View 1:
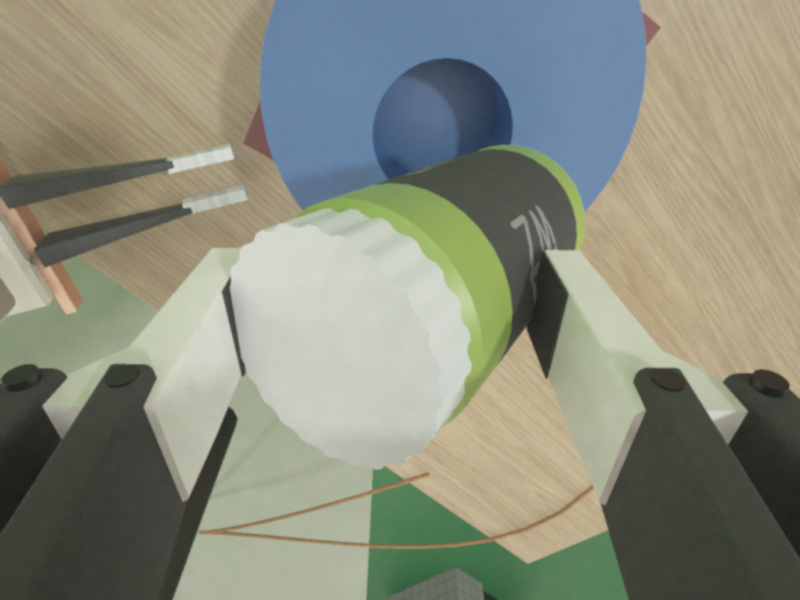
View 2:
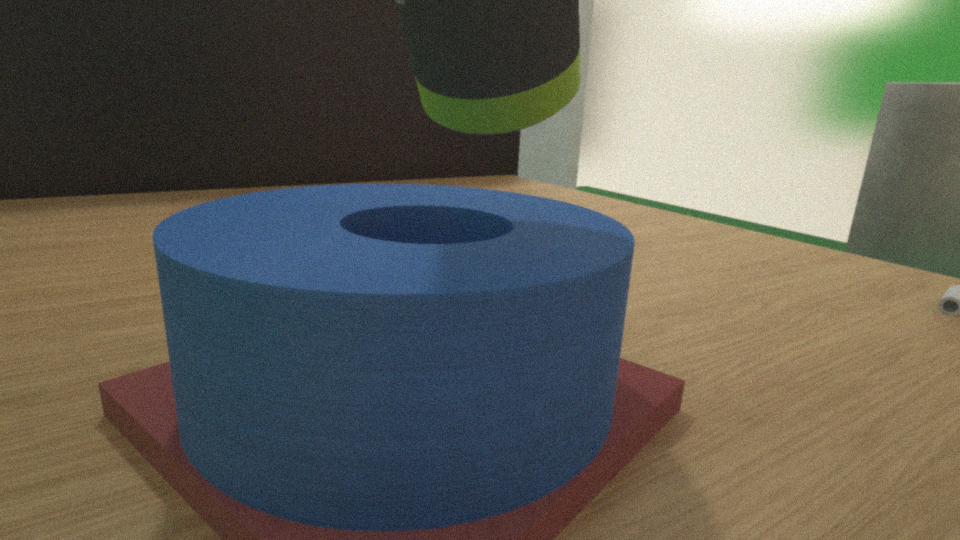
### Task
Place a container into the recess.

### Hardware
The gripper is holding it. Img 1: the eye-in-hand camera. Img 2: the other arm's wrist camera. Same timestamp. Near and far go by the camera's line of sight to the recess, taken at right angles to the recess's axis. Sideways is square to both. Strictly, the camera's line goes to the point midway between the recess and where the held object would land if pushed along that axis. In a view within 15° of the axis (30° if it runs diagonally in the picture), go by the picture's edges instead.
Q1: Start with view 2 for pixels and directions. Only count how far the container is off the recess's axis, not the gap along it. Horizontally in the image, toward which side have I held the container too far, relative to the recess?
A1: The right.

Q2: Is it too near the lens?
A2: No

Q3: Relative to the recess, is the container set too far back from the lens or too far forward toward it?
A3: Too far back from the lens, 16.8 mm.

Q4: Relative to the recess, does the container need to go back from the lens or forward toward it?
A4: Forward toward the lens, 16.8 mm.

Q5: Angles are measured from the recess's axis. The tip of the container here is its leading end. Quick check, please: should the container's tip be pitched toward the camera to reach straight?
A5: Yes

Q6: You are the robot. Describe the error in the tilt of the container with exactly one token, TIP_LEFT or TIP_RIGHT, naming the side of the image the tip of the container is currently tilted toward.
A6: TIP_RIGHT

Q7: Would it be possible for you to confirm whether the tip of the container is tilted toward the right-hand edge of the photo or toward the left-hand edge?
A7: It is tilted toward the right-hand edge.
